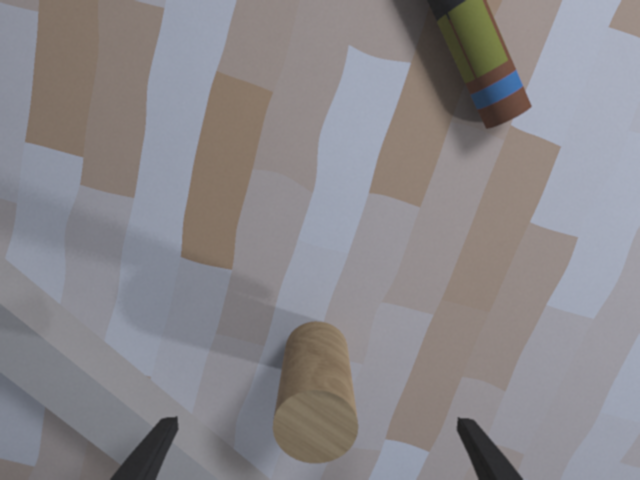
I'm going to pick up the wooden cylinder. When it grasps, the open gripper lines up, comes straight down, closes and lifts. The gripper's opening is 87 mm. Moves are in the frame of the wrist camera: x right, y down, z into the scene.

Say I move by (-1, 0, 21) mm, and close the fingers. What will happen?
It's held firmly, and lifts cleanly.
